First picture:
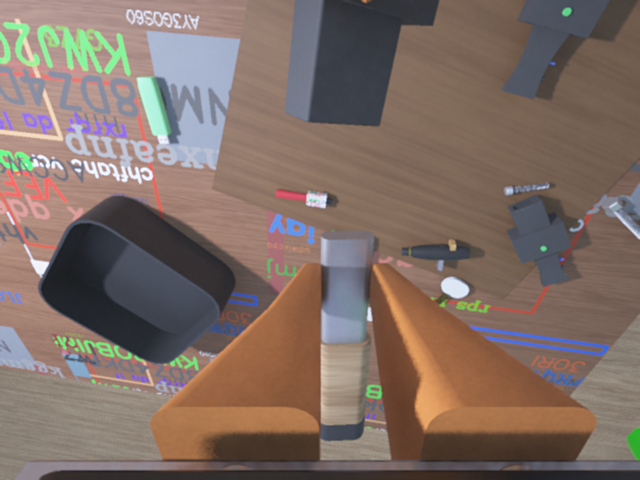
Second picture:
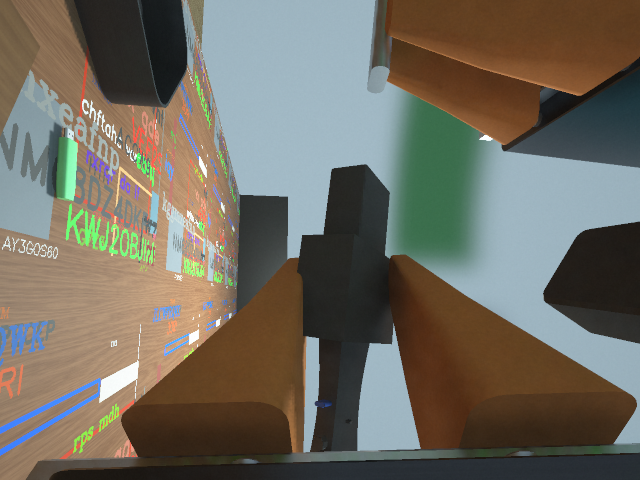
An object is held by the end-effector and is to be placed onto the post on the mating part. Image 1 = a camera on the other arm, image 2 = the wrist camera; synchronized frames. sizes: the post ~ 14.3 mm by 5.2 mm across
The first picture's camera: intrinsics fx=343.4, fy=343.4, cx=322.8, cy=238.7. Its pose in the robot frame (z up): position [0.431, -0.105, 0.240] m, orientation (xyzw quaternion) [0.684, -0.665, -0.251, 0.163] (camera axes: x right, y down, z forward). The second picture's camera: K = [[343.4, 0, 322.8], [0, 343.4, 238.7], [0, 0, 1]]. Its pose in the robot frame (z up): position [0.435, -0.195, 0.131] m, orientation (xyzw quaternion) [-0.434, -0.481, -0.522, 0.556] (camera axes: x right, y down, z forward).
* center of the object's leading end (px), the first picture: (333, 119)
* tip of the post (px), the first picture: (347, 235)
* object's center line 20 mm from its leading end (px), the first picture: (348, 18)
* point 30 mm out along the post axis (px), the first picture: (352, 118)
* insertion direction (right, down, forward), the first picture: [0.00, 0.88, 0.48]
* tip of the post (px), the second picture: (377, 80)
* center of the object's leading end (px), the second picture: (362, 180)
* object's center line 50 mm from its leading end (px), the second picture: (344, 355)
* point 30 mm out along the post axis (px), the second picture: (368, 179)
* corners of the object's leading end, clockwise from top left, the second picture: (330, 168), (366, 163), (390, 192), (358, 195)
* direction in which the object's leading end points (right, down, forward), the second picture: [0.12, -0.96, 0.24]
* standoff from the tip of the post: 29.5 mm
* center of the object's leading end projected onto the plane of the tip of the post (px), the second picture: (370, 87)
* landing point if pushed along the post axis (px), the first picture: (331, 232)

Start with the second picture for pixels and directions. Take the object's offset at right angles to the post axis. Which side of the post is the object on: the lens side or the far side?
the far side

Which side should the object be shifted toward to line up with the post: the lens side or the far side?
the lens side

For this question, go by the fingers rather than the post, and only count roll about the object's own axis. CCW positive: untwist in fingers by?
-28°

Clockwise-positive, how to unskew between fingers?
+28°

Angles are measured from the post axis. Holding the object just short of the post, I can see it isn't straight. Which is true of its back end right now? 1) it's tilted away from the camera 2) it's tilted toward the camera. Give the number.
2

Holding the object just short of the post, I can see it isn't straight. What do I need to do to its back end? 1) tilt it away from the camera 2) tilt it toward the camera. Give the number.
1

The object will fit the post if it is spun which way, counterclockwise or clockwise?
clockwise

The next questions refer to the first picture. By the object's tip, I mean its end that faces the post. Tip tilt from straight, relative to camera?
2° toward the camera.

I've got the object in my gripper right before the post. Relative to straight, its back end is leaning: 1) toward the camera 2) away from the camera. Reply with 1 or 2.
2

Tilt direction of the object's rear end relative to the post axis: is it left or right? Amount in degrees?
right, 8 degrees

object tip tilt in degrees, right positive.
-8
